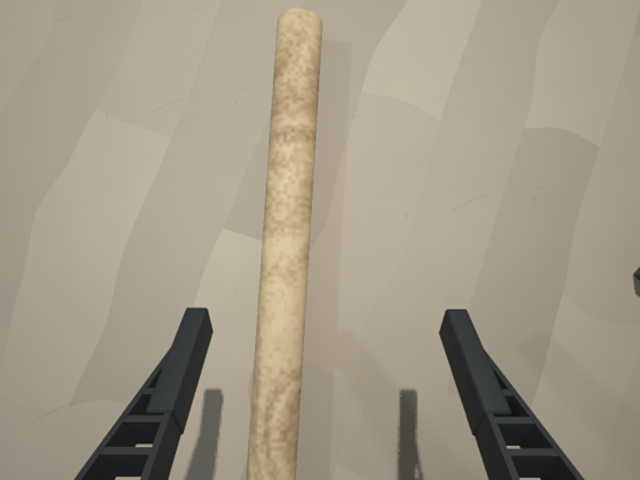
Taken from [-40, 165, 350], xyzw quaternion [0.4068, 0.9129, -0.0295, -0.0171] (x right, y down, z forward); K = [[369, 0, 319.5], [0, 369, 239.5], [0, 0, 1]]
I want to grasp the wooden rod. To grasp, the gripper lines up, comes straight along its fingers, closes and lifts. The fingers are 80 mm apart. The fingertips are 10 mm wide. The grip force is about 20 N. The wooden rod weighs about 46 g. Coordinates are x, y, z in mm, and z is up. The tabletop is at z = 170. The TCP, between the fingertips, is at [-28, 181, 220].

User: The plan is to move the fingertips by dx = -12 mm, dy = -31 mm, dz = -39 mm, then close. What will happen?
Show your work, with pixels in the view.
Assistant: Open fingertips: [202, 241] and [377, 242]
Their height above the table: 11 mm
Way in: clear.
The fingers overlap it by 18 mm from their tips.
Width at the pads: 21 mm
Once gripped, the pads press on it head-on.
Weight: about 46 g
Center of mass: [286, 241]
The pads can hold that.
Answer: It's held firmly, and lifts cleanly.

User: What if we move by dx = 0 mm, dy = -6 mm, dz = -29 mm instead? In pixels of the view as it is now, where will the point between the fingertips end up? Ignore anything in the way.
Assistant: [314, 300]
